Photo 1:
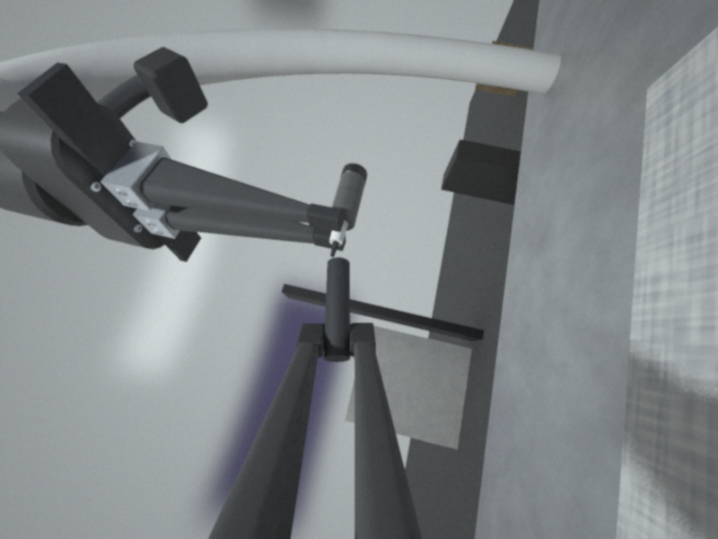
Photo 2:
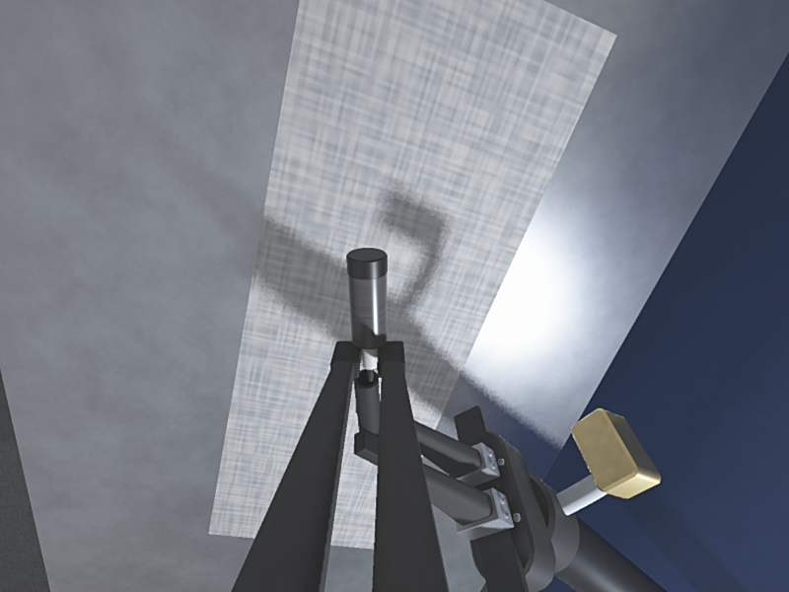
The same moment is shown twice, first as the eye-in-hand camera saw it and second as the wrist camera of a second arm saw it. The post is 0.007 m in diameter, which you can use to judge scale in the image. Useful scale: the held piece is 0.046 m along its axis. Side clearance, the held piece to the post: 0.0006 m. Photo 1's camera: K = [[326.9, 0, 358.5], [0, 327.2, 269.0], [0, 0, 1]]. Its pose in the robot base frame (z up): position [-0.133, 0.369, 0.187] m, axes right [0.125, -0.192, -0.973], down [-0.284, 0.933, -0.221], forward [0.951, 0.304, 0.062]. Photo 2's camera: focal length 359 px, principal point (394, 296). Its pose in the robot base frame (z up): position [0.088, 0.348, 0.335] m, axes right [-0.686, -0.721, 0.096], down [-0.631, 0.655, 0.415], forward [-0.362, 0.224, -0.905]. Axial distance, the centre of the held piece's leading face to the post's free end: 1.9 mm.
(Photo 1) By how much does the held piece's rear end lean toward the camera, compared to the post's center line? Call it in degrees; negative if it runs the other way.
3.0
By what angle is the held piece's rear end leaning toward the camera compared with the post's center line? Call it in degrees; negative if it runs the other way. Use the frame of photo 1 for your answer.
3.0
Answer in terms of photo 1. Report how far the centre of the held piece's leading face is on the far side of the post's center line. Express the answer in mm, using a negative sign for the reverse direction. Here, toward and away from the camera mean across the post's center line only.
1
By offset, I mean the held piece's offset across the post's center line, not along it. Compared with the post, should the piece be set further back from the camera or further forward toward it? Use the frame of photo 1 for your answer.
Further forward
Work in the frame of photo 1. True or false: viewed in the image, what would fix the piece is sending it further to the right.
False
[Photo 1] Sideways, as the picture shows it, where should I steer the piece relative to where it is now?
Further left
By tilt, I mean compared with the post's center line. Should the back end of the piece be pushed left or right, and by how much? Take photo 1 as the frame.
Left, 11.6°
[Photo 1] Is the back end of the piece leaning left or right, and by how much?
Right, 11.6°
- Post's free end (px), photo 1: (332, 256)
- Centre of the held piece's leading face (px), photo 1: (338, 262)
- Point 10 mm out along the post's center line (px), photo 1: (327, 273)
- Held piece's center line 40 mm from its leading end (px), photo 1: (337, 344)
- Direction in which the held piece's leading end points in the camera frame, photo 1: [-0.02, -0.87, 0.50]
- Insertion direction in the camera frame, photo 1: [0.19, -0.86, 0.48]
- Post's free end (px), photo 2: (370, 379)
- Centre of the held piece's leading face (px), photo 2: (366, 378)
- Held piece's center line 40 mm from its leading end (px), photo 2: (369, 429)
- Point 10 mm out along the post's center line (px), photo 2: (371, 398)
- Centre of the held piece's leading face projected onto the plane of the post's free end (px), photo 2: (365, 374)
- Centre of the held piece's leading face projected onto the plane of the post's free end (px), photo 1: (339, 259)
